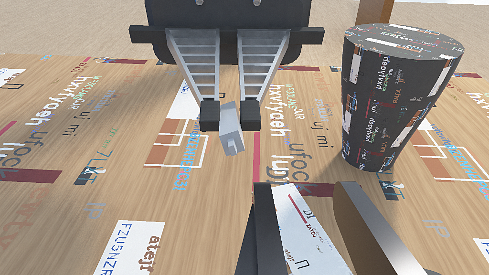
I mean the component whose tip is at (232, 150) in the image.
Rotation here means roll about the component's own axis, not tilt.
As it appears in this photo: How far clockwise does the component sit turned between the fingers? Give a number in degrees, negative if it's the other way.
-18
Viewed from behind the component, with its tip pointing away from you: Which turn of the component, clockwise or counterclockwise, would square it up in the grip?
Counterclockwise
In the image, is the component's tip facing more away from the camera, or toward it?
Toward
